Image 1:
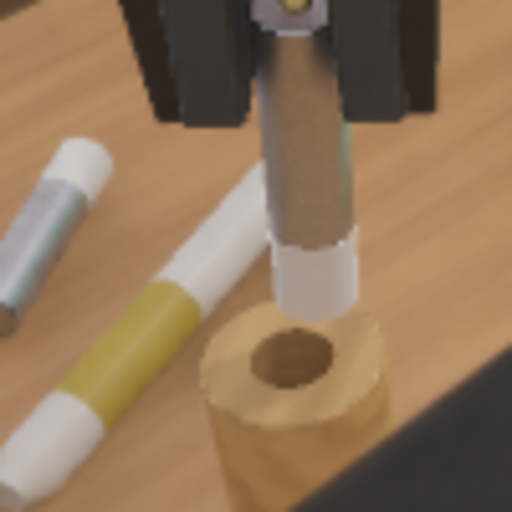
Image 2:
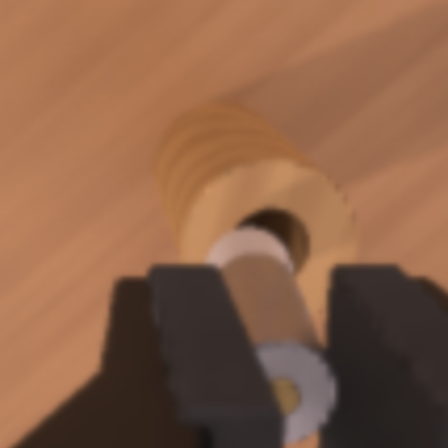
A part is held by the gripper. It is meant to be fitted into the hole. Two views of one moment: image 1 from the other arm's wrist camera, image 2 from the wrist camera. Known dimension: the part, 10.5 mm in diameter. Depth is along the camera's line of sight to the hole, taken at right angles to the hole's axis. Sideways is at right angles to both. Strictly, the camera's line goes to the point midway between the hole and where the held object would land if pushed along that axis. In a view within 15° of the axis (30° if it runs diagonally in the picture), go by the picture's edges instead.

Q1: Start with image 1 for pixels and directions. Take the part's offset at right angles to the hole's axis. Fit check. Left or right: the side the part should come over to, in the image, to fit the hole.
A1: Left
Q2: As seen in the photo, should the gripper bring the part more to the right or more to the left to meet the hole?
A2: It should bring it more to the left.
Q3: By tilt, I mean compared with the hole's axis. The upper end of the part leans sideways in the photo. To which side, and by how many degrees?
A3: Right, 4°
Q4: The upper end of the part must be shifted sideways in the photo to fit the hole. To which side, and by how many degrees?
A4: Left, 4°
